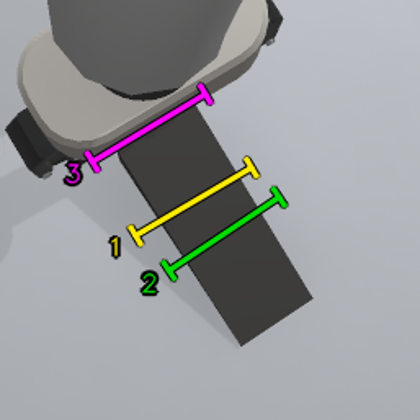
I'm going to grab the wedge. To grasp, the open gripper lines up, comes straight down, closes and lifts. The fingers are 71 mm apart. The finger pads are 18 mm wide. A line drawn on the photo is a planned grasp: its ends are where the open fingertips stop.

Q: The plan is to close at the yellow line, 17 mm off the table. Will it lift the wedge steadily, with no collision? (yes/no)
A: yes
